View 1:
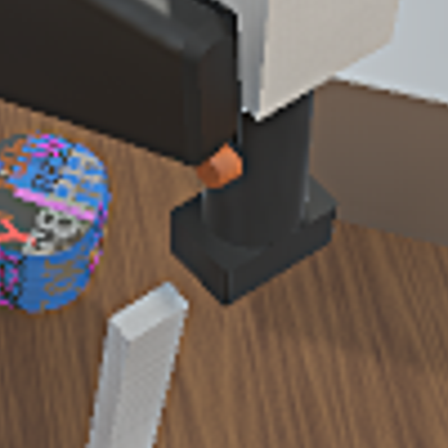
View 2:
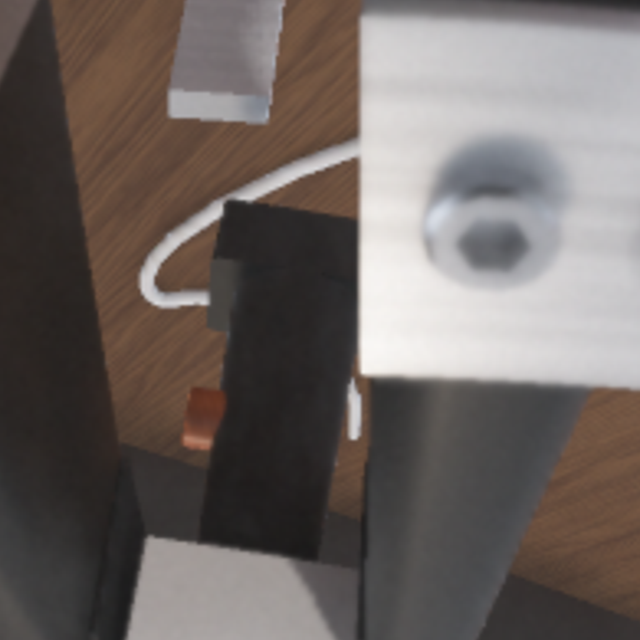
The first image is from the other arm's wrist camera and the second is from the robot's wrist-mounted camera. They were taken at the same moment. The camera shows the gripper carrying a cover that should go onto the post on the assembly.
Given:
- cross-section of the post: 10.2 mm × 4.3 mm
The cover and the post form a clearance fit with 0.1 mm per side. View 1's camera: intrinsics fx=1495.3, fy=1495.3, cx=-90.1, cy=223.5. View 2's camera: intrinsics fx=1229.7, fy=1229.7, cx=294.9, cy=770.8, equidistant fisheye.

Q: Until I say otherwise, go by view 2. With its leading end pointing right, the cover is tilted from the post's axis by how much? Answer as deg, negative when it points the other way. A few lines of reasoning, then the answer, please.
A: Leading end at (307, 247)
30 mm back along its center line: (265, 499)
If it were straight, that would be at (282, 515)
The difference has a component of 19.5 px left
At about 11.17 px/mm, that's 19.5 / 11.17 = 1.7 mm
Its back end leans asin(1.7 / 30) = 3° that way, so its leading end points right
Final answer: +3
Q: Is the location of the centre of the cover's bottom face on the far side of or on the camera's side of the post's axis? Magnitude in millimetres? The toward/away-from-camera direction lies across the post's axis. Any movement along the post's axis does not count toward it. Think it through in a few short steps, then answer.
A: View 2: leading end at (307, 247), post at (218, 106)
View 1: leading end at (249, 245), post at (149, 311)
Let g be the gap along the axis, d the offset away from view 2's camera, and s the offset to the right in view 2
s ≈ 10.7 mm
In view 2 it looks 12.9 mm out along the axis: 0.75 g + 0.66 d - 0.04 s = 12.9
In view 1 it looks 10.9 mm out along the axis: 0.51 g - 0.59 d + 0.62 s = 10.9
Solving: g = 13.7 mm, d = 4.6 mm
Final answer: Far side, 4.6 mm
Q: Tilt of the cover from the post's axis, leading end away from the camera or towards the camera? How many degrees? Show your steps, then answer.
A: If it were straight, the cover would be seen about 54° from end-on
It's seen about 49° from end-on
Its back end leans 54 - 49 = 5° towards the camera, so its leading end points away from the camera
Final answer: Away, 5 deg
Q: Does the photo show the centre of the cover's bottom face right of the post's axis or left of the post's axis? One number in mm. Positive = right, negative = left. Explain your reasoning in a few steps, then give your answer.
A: Leading end at (307, 247), post at (218, 106)
Gap along the axis ≈ 13.6 mm
Pushed straight on, it lands at (317, 146)
Its miss has a component of 103.3 px right
Scale that way ≈ 9.65 px/mm
Offset = 103.3 / 9.65 = 10.7 mm
Final answer: +10.7
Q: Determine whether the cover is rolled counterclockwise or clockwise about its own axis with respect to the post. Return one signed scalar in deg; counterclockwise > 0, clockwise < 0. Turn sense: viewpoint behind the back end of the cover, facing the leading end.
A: -3
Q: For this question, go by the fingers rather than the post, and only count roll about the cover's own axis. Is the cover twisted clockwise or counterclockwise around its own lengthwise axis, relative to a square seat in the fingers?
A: Clockwise
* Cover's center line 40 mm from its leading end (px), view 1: (271, 30)
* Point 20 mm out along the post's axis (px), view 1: (166, 230)
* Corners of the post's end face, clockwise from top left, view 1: (109, 318), (168, 281), (188, 303), (129, 341)
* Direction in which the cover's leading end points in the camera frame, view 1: [0.12, 0.59, 0.80]
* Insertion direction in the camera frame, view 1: [0.03, 0.55, 0.83]
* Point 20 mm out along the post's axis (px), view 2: (195, 259)
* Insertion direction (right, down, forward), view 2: [0.08, -0.98, 0.20]
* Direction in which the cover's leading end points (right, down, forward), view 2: [0.13, -0.95, 0.29]
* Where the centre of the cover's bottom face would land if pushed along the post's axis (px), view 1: (233, 299)
